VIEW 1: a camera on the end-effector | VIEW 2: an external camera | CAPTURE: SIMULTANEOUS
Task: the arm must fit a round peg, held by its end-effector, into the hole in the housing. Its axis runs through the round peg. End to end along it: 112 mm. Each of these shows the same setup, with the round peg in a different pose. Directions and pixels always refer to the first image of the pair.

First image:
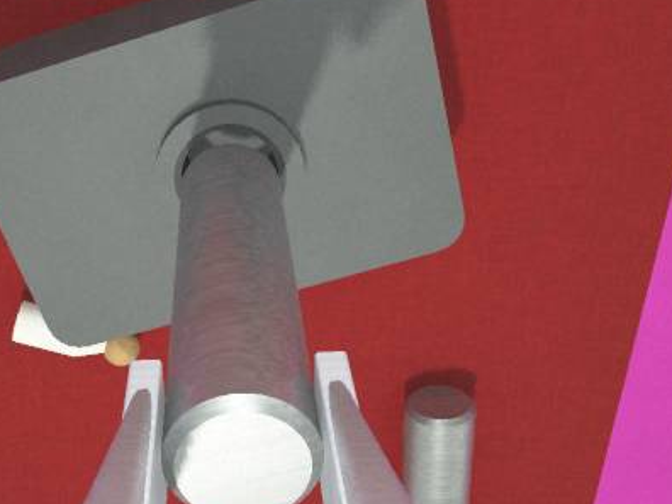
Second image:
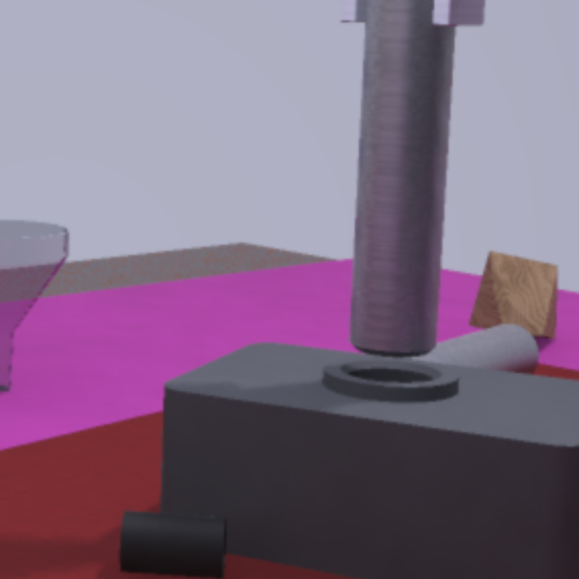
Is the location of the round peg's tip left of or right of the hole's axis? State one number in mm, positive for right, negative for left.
0.0

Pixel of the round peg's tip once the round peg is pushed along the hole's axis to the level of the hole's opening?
(230,178)

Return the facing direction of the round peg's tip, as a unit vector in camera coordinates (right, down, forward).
[-0.02, -0.53, 0.85]

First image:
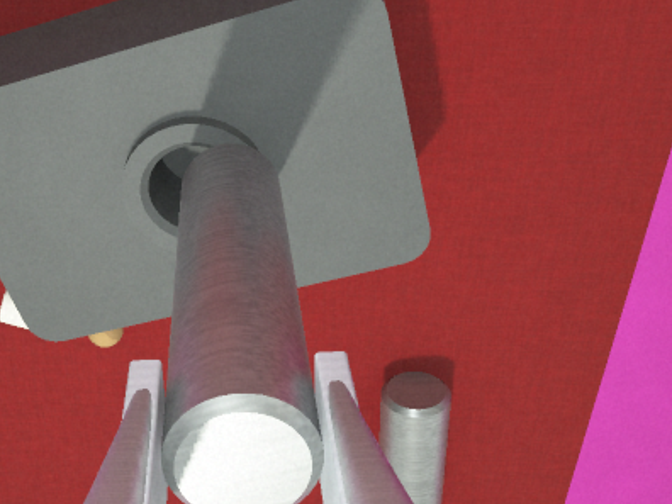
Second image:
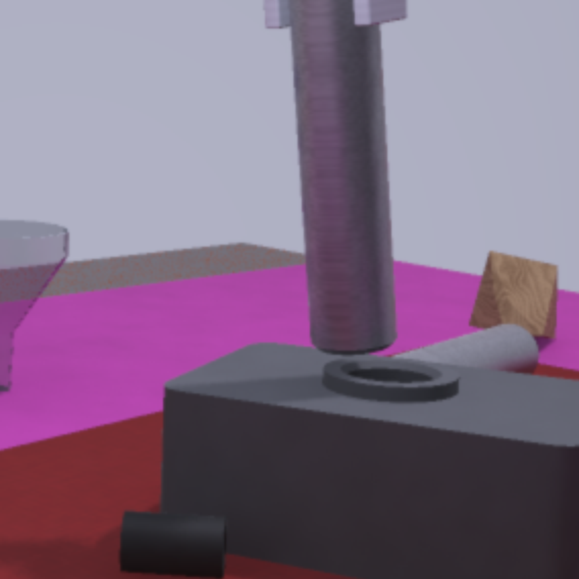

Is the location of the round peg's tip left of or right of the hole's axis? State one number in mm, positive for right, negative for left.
9.0

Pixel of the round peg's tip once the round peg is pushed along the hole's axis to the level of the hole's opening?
(231,175)

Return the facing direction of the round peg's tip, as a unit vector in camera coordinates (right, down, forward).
[-0.02, -0.53, 0.85]

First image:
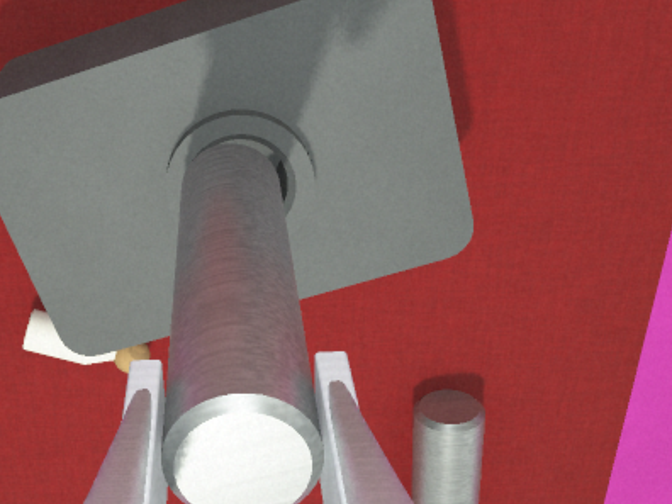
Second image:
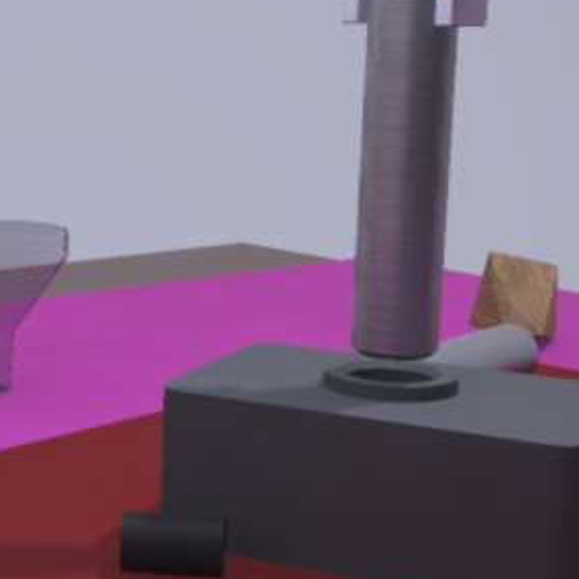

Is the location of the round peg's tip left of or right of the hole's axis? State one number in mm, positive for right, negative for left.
-2.5

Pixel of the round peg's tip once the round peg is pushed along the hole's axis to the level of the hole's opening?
(230,178)

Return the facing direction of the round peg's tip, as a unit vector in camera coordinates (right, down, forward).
[-0.02, -0.53, 0.85]

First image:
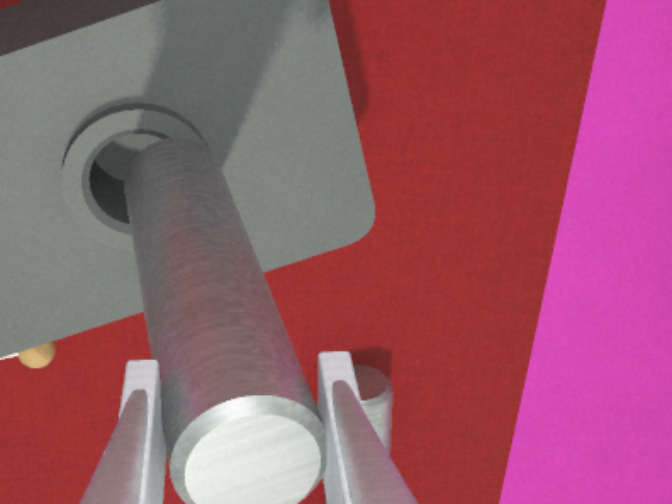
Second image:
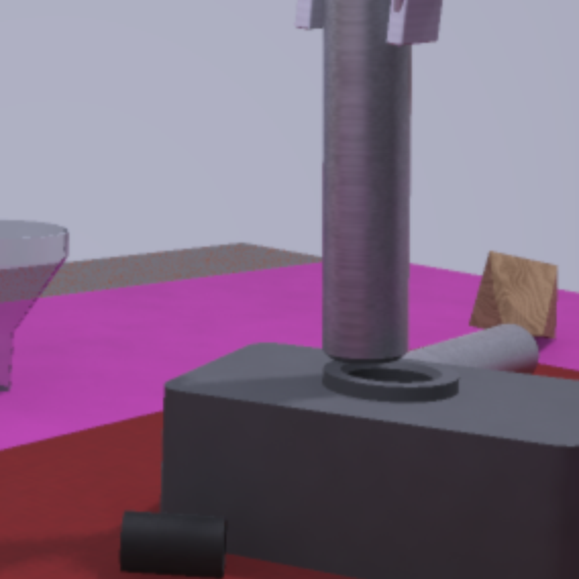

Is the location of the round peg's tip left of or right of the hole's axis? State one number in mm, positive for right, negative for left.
8.6

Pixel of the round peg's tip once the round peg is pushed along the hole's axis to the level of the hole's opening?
(172,177)

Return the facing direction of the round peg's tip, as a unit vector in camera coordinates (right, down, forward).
[-0.16, -0.54, 0.83]

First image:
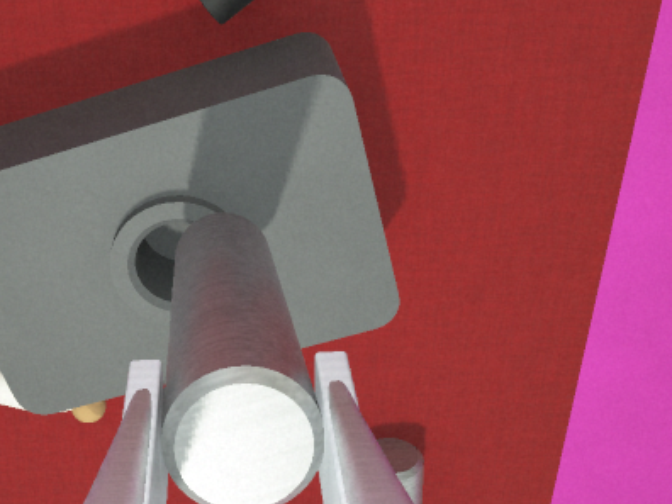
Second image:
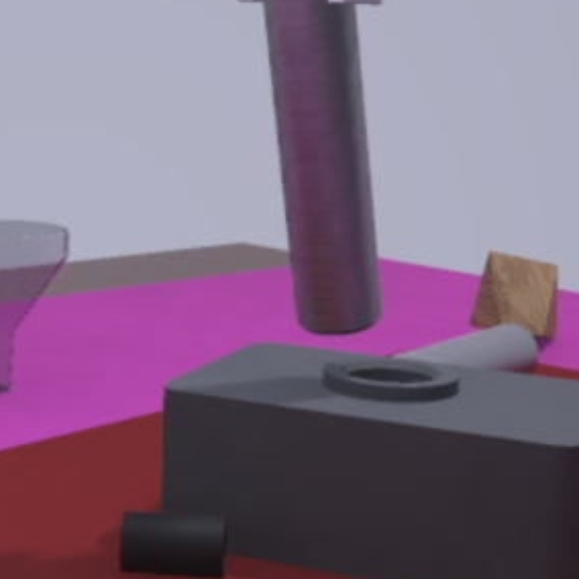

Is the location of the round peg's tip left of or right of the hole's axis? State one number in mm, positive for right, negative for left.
11.7

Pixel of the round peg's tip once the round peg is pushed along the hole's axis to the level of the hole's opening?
(222,235)

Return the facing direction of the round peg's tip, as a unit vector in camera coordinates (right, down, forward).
[-0.04, -0.35, 0.94]
